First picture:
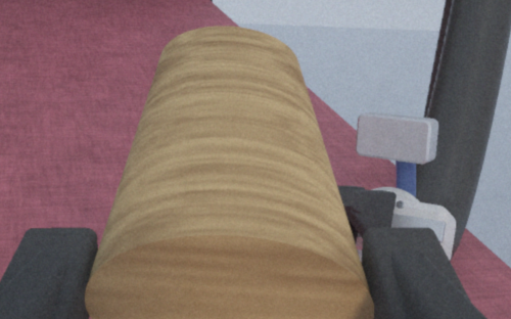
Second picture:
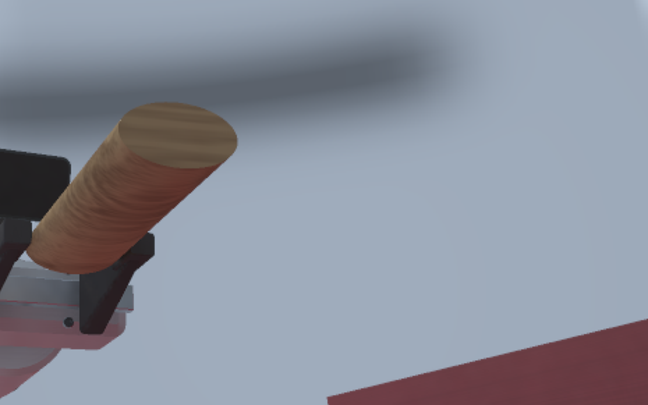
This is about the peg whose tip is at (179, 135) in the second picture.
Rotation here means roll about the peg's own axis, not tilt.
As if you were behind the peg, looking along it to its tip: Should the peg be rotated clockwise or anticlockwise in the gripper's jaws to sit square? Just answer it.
anticlockwise

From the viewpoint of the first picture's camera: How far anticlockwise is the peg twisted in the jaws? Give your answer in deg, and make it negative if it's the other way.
-5

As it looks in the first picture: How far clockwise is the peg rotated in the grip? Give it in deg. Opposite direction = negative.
5

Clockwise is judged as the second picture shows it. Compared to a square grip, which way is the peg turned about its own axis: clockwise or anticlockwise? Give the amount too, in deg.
5° anticlockwise
